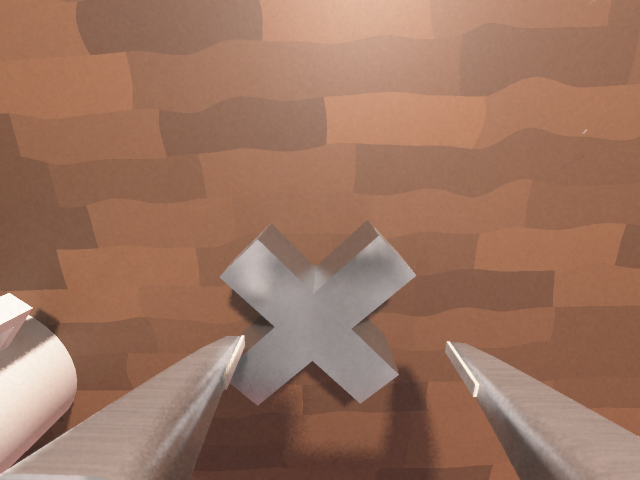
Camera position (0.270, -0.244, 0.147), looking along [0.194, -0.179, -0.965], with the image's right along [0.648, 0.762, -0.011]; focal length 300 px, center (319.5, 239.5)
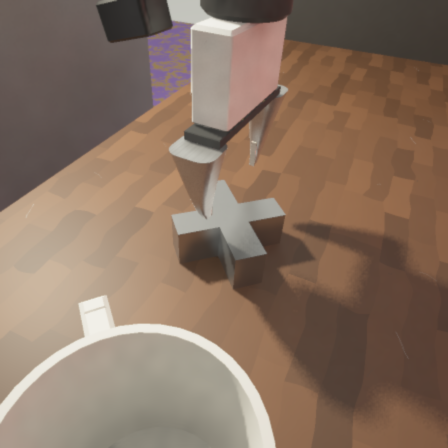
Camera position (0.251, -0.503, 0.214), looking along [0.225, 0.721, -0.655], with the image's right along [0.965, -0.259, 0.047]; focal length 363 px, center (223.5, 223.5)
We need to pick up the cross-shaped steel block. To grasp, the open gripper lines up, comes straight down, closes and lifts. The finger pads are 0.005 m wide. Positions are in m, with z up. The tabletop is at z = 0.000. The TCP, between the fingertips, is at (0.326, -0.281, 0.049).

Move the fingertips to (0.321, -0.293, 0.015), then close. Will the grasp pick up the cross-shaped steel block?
Yes

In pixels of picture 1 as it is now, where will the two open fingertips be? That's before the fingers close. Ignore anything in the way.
(238, 307) and (392, 311)

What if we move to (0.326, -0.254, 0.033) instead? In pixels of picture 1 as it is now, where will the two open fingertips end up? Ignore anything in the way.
(301, 281) and (484, 286)

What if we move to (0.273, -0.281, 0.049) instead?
(136, 235) and (356, 242)

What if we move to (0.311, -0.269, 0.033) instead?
(249, 277) and (432, 282)

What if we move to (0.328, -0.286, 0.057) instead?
(232, 366) and (445, 372)

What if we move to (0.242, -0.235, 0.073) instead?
(98, 28) and (446, 36)
